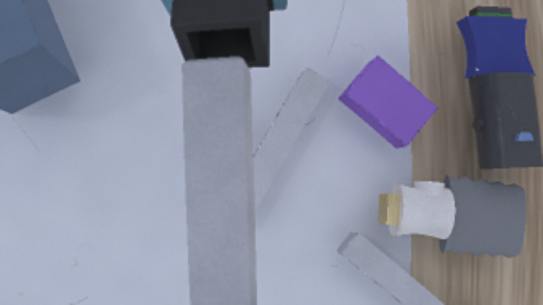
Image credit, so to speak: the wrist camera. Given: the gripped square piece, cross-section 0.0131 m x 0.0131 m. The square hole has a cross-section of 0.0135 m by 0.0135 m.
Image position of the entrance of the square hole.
(222, 47)
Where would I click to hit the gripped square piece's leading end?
(217, 64)
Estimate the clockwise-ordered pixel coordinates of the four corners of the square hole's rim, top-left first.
(185, 32), (249, 27), (256, 61), (198, 65)
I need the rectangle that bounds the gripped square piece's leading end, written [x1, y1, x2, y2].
[186, 56, 246, 71]
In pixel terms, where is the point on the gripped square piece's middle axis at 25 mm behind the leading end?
(220, 173)
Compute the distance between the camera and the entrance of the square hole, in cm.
14.0 cm
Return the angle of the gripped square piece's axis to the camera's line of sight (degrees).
76.3
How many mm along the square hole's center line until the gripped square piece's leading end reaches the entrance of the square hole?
3.8 mm
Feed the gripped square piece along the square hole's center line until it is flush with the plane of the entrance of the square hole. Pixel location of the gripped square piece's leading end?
(218, 51)
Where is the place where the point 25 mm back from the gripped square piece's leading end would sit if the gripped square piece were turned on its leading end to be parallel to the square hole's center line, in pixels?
(212, 163)
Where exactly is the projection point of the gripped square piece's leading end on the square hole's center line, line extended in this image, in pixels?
(221, 60)
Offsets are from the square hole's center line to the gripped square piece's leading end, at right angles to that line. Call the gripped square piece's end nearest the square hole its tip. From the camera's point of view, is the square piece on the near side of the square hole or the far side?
The far side.
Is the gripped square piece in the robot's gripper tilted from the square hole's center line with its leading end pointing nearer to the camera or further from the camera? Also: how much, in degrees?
20.3° nearer
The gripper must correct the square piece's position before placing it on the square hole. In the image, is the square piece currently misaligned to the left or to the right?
To the left
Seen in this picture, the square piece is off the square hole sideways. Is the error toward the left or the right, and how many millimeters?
Toward the left, 0.8 mm
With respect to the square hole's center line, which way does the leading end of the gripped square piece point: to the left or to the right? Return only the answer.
left
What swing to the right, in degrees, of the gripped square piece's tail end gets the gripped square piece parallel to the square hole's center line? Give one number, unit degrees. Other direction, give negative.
-4.1
